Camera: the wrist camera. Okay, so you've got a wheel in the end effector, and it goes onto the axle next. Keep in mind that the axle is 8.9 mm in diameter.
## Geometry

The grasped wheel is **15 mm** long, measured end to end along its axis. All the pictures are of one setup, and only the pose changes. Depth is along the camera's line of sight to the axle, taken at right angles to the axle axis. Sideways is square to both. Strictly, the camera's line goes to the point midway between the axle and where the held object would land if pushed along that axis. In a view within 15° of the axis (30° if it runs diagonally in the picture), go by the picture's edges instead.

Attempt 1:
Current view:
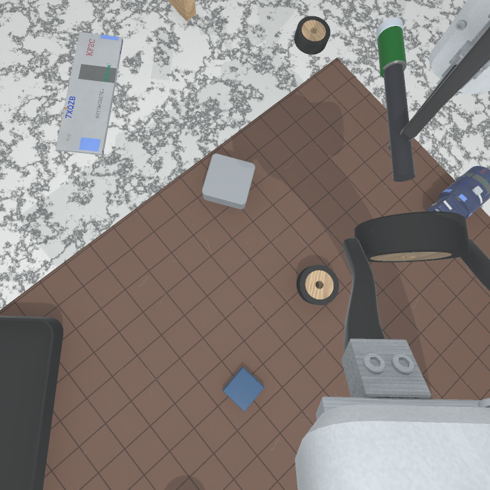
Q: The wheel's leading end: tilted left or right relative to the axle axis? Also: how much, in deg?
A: 0 deg

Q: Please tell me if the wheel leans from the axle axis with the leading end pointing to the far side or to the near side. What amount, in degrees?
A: 0 deg

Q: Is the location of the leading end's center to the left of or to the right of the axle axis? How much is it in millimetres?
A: Left, 1.4 mm

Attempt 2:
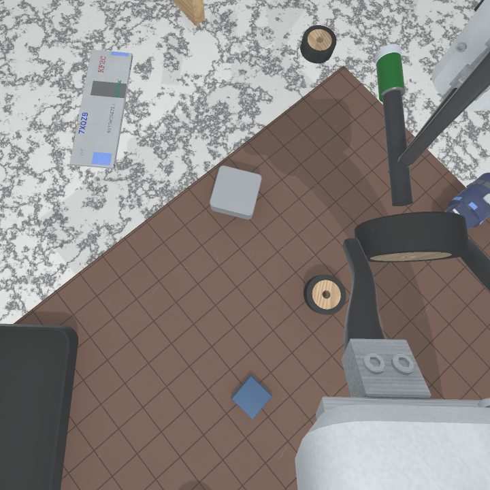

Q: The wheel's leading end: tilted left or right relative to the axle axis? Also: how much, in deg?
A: 0 deg

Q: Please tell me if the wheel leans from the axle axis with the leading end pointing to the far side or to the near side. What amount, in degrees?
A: 0 deg

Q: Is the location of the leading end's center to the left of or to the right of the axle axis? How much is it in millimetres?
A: Right, 0.4 mm

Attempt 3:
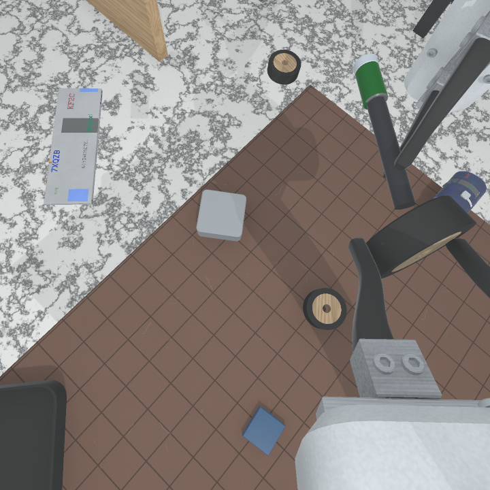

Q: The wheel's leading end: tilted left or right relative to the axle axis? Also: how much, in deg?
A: Left, 22 deg

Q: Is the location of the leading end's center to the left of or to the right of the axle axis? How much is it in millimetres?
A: Left, 3.1 mm

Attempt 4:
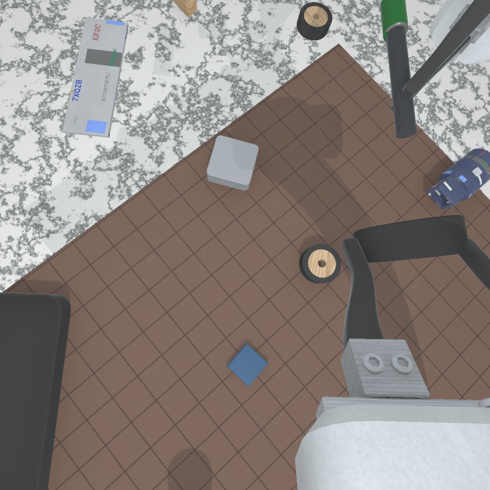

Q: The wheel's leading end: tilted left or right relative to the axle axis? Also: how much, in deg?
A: Left, 3 deg

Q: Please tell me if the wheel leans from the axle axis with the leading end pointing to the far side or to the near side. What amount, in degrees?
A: Near side, 9 deg

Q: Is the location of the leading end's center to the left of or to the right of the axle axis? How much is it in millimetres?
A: Left, 4.7 mm
